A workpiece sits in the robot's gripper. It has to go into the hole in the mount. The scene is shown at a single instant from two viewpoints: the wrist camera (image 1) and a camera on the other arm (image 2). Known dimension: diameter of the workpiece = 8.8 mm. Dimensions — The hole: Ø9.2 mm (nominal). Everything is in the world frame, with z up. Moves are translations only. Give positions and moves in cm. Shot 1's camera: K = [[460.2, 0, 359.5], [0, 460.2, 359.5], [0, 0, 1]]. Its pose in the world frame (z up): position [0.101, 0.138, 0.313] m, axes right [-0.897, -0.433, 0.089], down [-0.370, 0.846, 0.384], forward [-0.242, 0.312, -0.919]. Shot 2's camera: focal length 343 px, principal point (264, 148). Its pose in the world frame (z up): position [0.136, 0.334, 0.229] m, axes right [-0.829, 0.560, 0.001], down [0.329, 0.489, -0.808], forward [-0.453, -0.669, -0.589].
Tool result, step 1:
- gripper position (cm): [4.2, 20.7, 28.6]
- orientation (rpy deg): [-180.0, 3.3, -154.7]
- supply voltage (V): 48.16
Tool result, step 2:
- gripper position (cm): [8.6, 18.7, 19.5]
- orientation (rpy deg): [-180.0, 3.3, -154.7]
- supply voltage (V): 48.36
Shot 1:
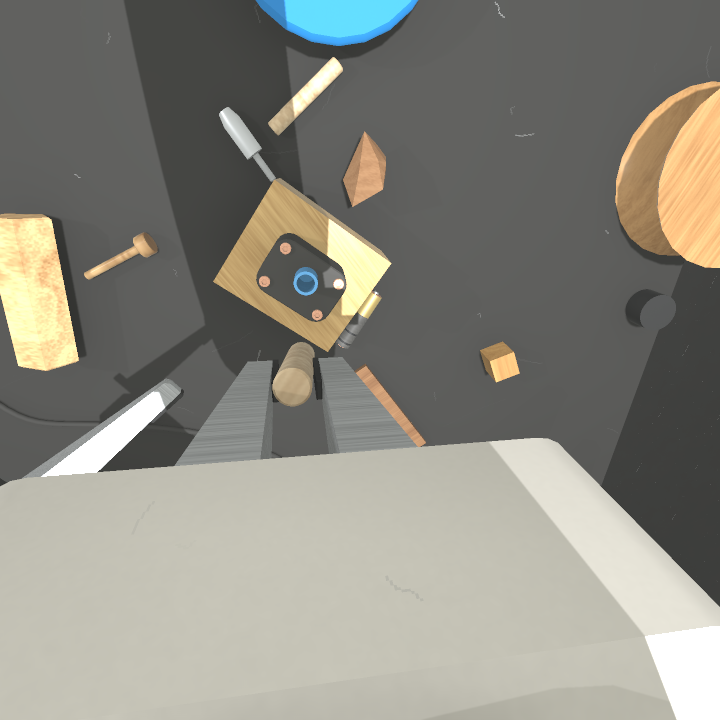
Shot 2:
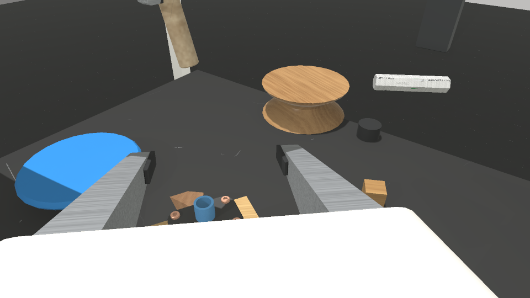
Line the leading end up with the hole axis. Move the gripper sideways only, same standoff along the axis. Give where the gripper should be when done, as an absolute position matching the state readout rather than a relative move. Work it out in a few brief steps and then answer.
Now at [8.6, 18.7, 19.5]
Move by [0.2, -0.3, 0.0]
x: 8.6 + 0.2 = 8.8
y: 18.7 - 0.3 = 18.4
z: 19.5 + 0.0 = 19.5
So: [8.8, 18.4, 19.5]

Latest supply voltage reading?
48.36 V

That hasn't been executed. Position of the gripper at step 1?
[4.2, 20.7, 28.6]

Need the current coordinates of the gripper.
[8.6, 18.7, 19.5]

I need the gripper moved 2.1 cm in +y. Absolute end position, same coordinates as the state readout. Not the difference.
[8.6, 20.8, 19.5]
